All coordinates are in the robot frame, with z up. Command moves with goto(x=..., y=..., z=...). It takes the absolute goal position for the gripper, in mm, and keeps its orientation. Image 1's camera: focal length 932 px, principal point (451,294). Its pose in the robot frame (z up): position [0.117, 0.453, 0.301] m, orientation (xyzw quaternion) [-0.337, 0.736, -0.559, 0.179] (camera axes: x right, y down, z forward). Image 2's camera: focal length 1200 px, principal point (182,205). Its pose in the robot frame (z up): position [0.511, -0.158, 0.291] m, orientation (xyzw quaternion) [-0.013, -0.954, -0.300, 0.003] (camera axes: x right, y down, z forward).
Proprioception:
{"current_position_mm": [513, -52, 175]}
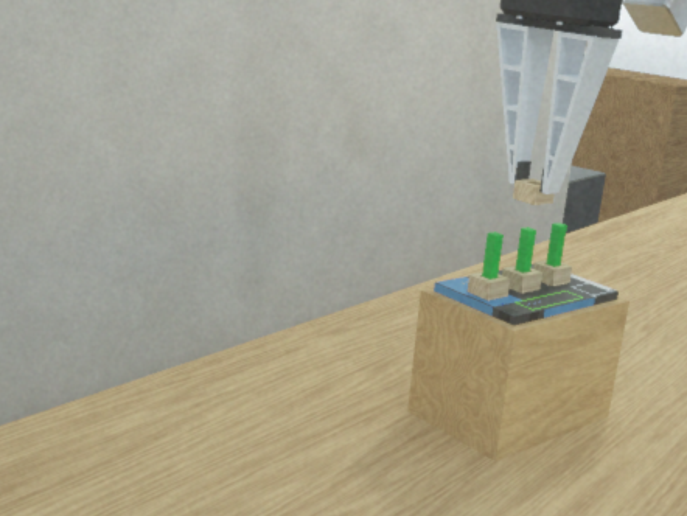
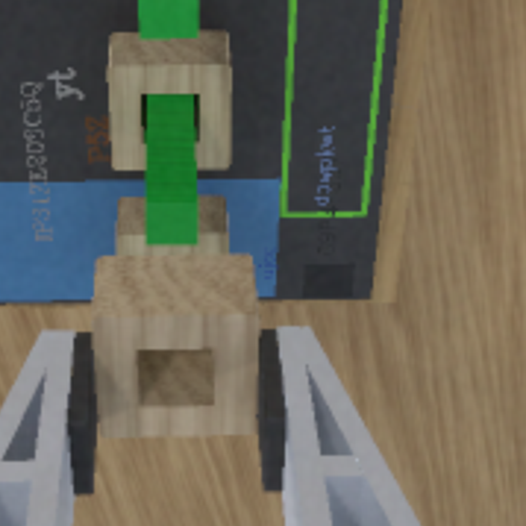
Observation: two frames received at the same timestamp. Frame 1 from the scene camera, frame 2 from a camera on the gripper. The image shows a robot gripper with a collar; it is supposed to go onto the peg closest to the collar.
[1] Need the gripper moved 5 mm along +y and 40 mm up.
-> goto(x=513, y=-47, z=215)
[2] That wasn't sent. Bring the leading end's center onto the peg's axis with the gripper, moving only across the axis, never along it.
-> goto(x=513, y=-52, z=175)
